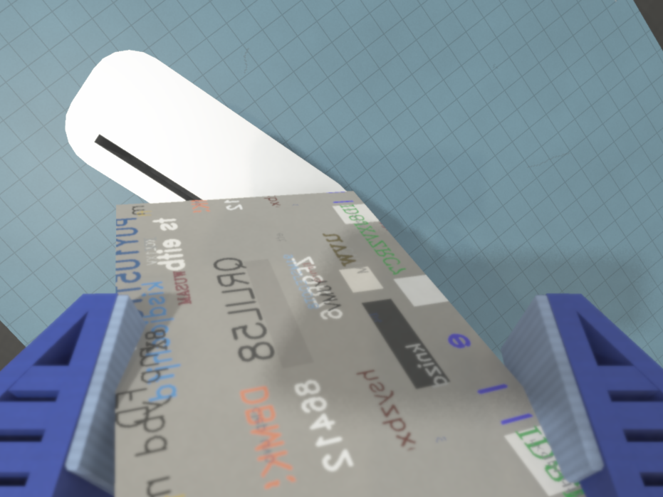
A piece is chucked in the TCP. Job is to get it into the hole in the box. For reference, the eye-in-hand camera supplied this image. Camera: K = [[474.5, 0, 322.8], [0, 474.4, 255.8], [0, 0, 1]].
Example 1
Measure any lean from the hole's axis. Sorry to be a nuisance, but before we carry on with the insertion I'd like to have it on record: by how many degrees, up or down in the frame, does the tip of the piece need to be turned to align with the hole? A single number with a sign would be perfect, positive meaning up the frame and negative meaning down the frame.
-28°
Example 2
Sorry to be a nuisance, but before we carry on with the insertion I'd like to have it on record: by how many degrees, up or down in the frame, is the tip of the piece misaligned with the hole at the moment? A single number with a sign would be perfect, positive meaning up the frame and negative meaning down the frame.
+28°
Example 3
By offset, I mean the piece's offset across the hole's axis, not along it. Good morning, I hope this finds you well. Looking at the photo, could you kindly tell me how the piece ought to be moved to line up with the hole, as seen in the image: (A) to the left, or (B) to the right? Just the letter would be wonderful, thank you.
A
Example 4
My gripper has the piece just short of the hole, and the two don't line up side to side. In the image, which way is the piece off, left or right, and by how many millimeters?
Right, 13 mm
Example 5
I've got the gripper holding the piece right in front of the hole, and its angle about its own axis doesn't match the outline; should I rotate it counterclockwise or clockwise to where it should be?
Rotate it 34° clockwise.
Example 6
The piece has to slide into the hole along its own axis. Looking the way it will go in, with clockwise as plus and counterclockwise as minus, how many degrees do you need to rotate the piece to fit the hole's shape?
+34°
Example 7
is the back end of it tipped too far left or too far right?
right
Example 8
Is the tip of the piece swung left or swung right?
It's swung left.
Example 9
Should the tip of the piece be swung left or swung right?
It should be swung right.
